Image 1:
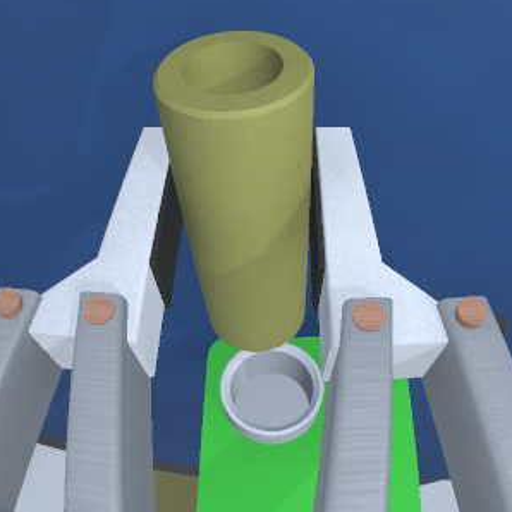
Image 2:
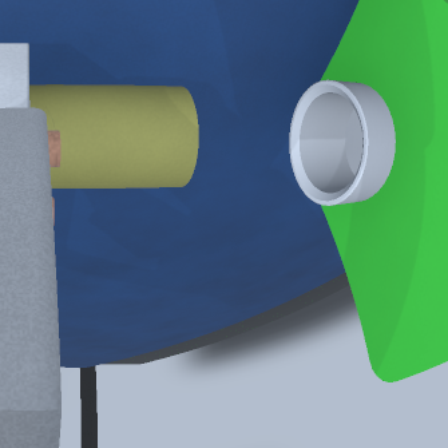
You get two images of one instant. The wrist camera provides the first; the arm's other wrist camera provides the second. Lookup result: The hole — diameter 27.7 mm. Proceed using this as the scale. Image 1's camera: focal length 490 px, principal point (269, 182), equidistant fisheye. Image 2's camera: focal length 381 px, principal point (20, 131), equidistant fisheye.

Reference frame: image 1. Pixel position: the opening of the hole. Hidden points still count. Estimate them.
(271, 385)
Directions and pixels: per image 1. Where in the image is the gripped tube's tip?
(256, 308)
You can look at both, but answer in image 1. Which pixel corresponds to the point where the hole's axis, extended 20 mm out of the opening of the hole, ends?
(271, 363)
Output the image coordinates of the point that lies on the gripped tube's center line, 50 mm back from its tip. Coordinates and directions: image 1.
(242, 168)
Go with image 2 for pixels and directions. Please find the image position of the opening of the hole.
(323, 142)
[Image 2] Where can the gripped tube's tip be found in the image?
(180, 136)
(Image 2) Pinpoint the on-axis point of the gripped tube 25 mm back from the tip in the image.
(81, 136)
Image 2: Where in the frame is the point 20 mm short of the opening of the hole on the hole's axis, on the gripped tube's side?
(269, 143)
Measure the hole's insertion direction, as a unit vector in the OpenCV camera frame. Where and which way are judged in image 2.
[1.00, 0.00, -0.03]
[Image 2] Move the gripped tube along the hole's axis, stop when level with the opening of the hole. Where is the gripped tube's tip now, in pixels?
(308, 136)
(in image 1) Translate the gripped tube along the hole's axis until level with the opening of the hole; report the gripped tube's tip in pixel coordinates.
(260, 369)
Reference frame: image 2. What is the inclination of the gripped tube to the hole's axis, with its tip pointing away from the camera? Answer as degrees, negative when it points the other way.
-2
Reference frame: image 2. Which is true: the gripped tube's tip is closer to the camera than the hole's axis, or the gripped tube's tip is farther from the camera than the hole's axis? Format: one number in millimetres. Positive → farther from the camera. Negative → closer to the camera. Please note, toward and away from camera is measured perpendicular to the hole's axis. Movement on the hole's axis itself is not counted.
+7
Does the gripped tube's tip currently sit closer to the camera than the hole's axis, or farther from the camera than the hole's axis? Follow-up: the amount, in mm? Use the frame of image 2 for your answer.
farther, 7 mm
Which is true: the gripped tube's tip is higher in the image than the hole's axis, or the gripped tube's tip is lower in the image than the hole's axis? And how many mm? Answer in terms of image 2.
higher, 2 mm
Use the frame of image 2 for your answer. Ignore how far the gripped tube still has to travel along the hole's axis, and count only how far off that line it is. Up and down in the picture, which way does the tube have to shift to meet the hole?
Down
